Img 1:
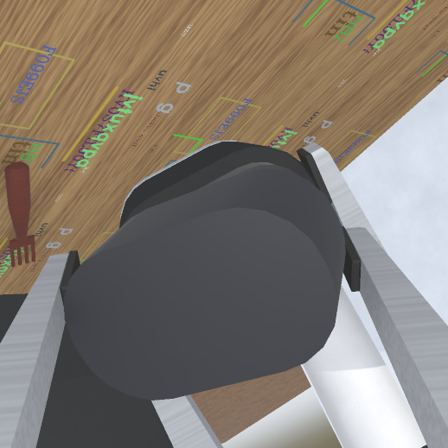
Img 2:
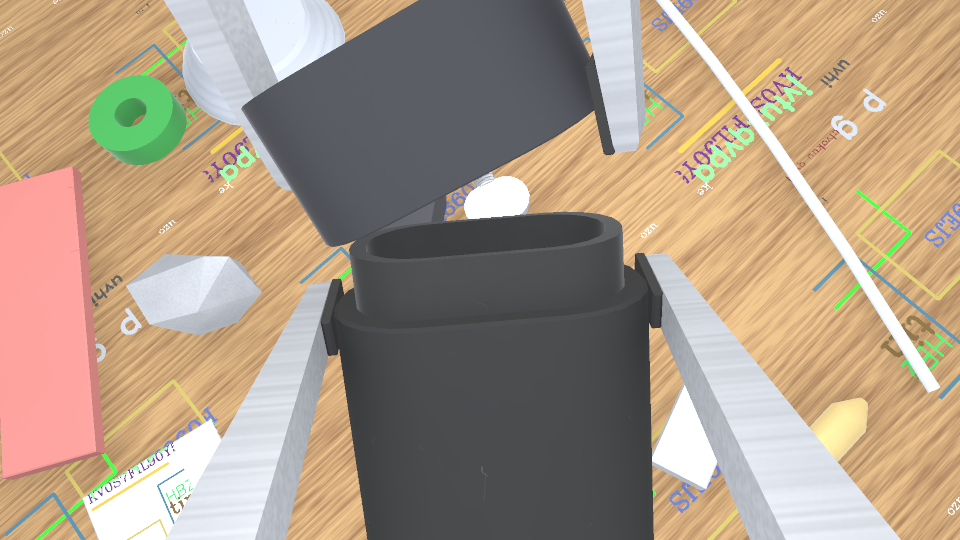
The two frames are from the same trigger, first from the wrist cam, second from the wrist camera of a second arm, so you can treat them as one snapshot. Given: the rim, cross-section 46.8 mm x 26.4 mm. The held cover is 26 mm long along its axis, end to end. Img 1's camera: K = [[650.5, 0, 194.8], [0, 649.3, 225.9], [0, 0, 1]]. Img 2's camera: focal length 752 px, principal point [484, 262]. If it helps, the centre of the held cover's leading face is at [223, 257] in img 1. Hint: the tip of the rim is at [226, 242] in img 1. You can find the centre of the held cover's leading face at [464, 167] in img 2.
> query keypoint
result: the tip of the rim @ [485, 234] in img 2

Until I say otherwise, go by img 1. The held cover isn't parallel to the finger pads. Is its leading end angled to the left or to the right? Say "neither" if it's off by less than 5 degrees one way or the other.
Right
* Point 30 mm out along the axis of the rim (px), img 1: [248, 270]
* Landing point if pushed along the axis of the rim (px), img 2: [470, 236]
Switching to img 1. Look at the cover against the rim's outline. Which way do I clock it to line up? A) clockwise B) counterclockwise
B
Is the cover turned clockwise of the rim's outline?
Yes.
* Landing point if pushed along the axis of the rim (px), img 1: [217, 247]
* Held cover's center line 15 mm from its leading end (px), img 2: [419, 87]
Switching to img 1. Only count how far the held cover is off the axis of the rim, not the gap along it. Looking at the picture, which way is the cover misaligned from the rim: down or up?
Down
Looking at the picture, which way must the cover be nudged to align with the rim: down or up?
Up
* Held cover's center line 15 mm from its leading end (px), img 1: [206, 286]
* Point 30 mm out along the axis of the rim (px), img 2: [469, 55]
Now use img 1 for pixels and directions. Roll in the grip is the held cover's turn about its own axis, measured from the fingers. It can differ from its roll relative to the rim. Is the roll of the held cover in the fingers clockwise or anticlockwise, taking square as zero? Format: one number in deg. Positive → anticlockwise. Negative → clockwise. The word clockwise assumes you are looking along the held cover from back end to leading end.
+20
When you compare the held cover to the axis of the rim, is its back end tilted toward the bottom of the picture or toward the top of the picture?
Down
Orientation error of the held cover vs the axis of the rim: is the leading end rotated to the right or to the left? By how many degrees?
20 degrees right
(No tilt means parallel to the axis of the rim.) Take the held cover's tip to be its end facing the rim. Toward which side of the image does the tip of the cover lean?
Right
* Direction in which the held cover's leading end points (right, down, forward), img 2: [0.48, 0.84, 0.26]
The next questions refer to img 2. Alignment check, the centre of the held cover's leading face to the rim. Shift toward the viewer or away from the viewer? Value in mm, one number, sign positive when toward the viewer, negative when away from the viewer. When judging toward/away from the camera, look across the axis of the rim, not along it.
0
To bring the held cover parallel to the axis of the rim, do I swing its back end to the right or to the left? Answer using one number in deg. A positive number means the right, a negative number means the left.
+24
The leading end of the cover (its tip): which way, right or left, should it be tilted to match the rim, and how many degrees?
Left, 24°
